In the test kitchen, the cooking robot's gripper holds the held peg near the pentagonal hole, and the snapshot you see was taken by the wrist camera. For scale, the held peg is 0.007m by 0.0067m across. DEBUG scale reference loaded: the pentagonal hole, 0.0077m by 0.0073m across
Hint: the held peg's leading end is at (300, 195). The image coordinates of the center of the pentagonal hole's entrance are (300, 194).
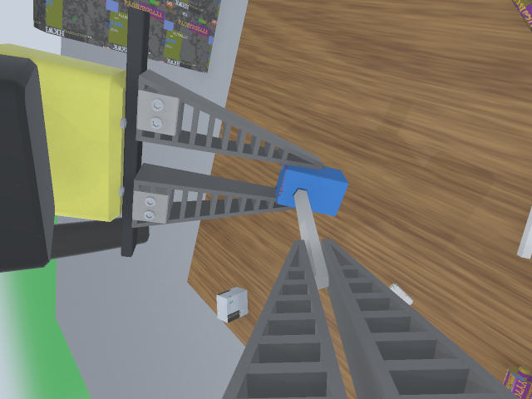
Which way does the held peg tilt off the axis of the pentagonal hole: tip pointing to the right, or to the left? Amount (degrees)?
0.0°
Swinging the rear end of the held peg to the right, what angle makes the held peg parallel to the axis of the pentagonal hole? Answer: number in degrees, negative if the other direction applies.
0.0
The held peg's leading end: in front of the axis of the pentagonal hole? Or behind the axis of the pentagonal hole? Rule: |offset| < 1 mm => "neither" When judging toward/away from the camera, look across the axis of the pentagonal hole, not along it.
neither
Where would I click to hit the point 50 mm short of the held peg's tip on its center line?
(313, 253)
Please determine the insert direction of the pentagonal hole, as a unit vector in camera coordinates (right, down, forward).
[0.00, -0.47, 0.88]
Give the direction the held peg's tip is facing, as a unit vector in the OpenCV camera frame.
[0.00, -0.47, 0.88]
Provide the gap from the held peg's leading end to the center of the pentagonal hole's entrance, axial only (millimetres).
0 mm
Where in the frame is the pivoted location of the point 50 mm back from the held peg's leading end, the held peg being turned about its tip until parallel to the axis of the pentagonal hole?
(313, 252)
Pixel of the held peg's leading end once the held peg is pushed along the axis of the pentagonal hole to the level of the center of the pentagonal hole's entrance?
(300, 194)
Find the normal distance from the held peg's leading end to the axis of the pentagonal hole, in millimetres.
0 mm
